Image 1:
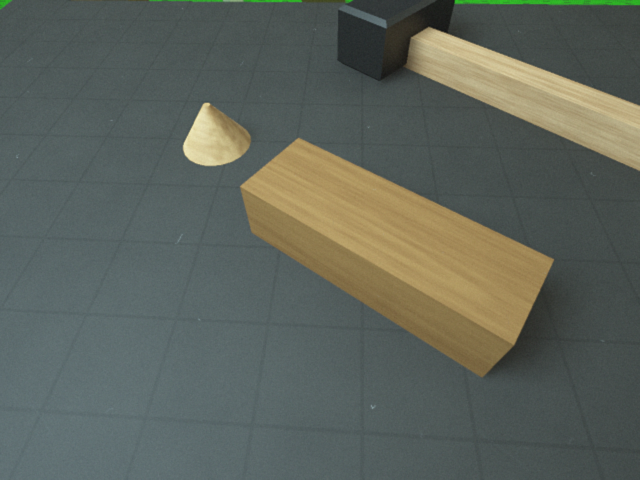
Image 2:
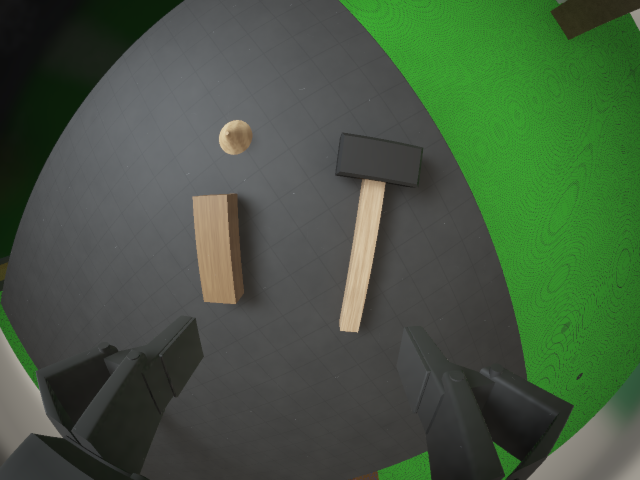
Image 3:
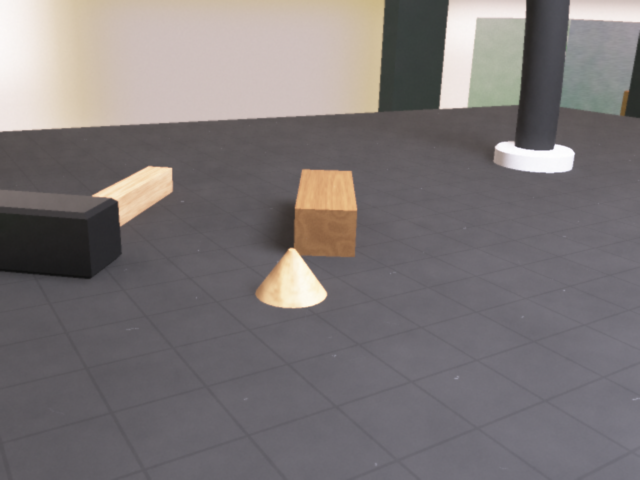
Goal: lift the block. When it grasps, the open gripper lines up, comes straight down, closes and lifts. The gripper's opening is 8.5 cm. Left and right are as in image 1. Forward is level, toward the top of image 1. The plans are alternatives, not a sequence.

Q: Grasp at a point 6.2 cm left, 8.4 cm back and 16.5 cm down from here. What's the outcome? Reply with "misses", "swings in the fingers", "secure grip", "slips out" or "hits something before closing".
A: misses

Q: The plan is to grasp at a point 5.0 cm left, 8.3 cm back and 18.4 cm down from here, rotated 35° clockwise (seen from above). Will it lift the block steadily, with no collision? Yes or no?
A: No

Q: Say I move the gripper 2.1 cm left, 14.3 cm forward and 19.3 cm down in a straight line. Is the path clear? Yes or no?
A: No

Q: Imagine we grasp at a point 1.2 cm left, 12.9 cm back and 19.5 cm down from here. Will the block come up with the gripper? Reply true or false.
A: true

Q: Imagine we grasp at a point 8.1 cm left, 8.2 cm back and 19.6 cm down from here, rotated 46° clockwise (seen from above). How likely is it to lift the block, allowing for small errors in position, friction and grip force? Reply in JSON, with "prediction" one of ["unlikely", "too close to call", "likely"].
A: {"prediction": "unlikely"}

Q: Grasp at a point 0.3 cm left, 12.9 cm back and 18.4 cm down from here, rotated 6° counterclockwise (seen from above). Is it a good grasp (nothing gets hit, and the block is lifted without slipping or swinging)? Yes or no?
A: Yes

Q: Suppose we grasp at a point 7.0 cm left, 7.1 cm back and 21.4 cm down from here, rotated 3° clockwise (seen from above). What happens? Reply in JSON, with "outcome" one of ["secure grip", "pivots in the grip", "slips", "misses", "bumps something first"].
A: {"outcome": "bumps something first"}

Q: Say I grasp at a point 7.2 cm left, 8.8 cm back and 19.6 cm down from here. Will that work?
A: Yes

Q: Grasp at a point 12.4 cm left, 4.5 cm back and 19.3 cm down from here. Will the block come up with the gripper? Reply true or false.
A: false
